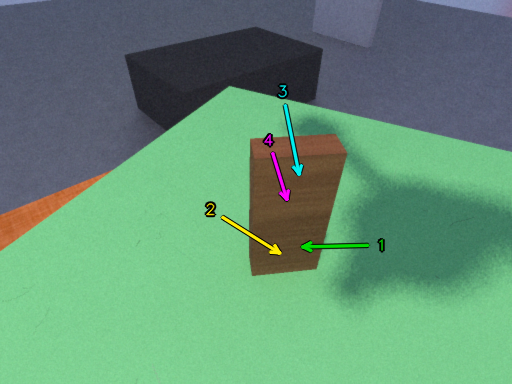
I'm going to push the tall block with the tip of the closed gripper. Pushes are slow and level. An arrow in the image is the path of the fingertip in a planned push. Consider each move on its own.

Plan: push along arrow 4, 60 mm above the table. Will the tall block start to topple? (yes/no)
yes

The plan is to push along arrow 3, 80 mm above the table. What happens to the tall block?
It starts to tip over.
